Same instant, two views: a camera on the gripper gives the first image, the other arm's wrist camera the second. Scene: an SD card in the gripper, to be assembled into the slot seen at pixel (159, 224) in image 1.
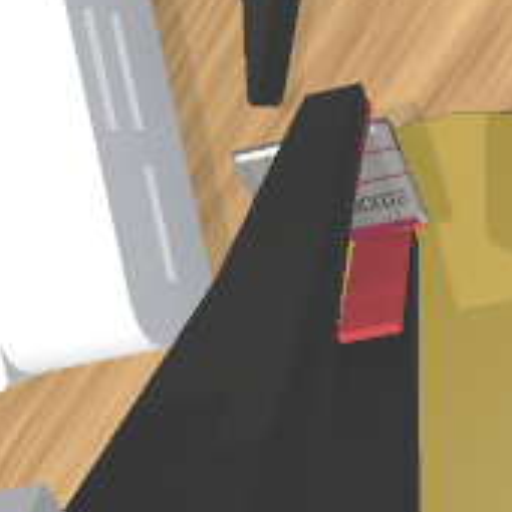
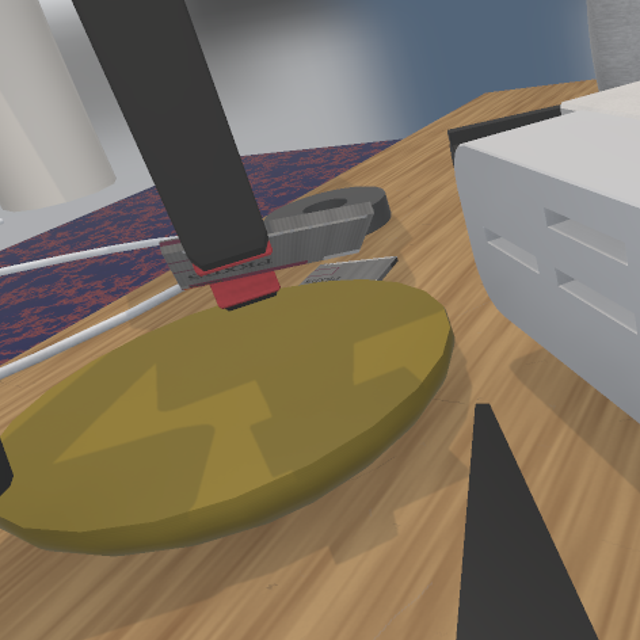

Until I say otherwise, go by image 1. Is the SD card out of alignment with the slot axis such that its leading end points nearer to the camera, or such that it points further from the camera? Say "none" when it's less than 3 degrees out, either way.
Further
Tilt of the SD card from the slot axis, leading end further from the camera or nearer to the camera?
Further
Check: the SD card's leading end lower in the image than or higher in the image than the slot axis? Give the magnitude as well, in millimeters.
Lower, 0.2 mm
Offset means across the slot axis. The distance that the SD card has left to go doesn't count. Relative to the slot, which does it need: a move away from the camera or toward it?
away
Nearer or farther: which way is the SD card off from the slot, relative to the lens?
Nearer
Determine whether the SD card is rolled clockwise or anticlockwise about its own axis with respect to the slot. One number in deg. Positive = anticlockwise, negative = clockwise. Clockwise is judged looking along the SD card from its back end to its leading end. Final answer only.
+31
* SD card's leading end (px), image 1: (255, 204)
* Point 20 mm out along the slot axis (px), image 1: (248, 204)
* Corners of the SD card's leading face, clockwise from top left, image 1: (231, 151), (281, 248), (278, 254), (228, 157)
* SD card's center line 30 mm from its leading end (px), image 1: (399, 174)
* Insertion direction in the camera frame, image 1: [-0.97, 0.21, 0.15]
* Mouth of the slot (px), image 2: (509, 248)
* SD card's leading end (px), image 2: (364, 229)
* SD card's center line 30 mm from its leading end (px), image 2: (184, 265)
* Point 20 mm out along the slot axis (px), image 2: (416, 281)
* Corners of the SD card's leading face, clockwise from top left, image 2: (371, 201), (374, 213), (359, 252), (356, 242)
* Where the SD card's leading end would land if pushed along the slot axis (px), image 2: (496, 188)
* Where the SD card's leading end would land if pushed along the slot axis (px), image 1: (131, 231)
